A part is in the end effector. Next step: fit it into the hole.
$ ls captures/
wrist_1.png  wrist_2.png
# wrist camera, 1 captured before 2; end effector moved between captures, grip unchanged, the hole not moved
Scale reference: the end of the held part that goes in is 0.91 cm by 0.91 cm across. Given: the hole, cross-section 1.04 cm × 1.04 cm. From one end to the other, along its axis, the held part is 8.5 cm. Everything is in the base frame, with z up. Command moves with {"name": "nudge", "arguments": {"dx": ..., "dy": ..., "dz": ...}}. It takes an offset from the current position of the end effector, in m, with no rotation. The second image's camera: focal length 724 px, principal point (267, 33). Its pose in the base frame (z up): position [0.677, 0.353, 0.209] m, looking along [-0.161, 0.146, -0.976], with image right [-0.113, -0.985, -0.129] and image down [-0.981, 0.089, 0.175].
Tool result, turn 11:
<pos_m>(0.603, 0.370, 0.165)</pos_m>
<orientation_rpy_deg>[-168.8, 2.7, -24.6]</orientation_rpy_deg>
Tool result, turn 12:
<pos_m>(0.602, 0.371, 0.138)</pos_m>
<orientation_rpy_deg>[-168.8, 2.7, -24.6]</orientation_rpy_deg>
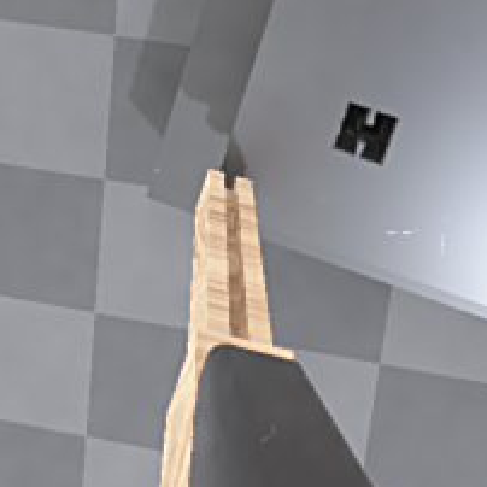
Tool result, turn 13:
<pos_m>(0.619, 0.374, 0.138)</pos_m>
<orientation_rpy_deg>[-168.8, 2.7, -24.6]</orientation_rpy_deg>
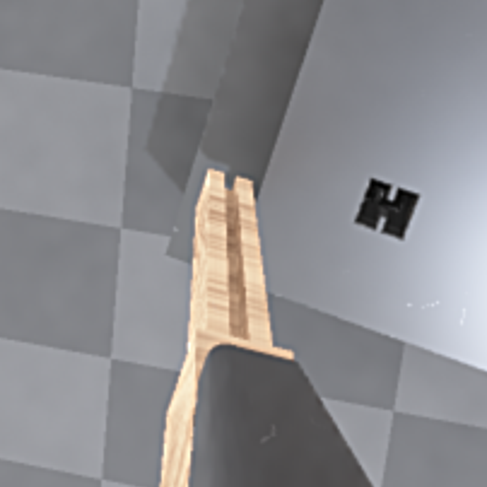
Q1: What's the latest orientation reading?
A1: [-168.8, 2.7, -24.6]

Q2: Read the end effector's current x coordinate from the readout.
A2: 0.619
